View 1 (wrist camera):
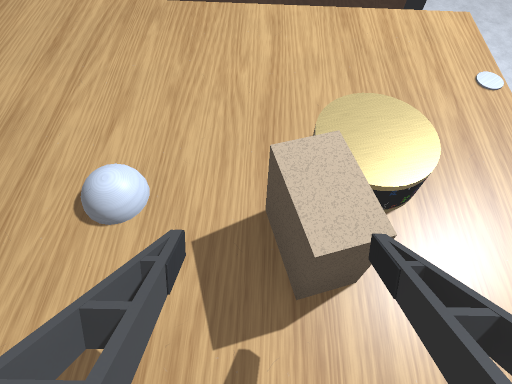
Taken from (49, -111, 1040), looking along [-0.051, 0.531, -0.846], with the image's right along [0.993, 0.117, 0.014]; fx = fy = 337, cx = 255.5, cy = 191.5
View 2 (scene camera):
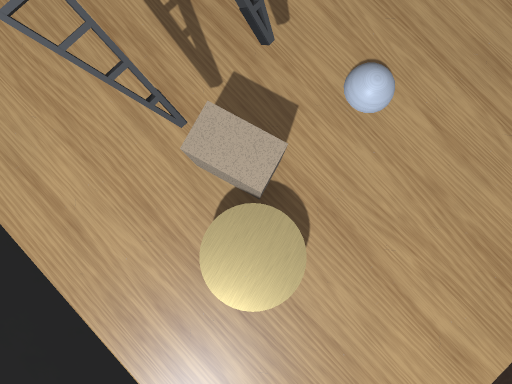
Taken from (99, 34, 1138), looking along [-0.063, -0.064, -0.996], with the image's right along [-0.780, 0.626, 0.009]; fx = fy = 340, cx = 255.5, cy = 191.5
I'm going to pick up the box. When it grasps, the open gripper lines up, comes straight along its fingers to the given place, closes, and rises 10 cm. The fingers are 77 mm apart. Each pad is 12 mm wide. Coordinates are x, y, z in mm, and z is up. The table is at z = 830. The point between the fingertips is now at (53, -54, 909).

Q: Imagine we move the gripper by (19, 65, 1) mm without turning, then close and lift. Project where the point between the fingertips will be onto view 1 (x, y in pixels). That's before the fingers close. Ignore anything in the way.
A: (325, 130)

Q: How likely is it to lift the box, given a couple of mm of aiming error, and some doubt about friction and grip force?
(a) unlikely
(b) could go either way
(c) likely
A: a
